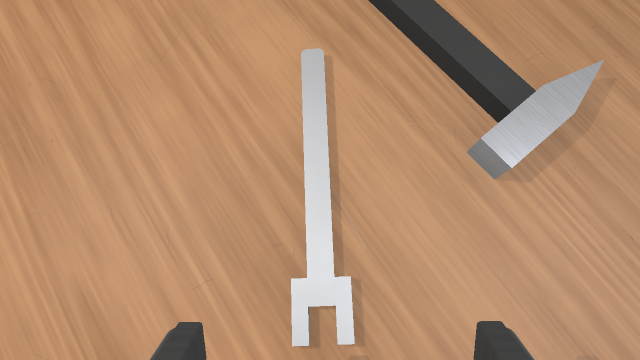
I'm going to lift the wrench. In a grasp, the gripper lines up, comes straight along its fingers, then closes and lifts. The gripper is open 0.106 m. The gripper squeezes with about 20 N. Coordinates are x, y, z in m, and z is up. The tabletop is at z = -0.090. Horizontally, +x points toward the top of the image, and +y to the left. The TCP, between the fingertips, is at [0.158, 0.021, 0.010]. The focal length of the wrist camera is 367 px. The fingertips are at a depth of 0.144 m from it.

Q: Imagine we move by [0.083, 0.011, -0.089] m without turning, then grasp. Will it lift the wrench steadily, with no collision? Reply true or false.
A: true

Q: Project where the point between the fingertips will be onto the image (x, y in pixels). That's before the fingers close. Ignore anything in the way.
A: [319, 190]

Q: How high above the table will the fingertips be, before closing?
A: 0.011 m

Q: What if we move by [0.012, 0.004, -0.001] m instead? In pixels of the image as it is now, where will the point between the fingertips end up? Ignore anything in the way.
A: [328, 307]
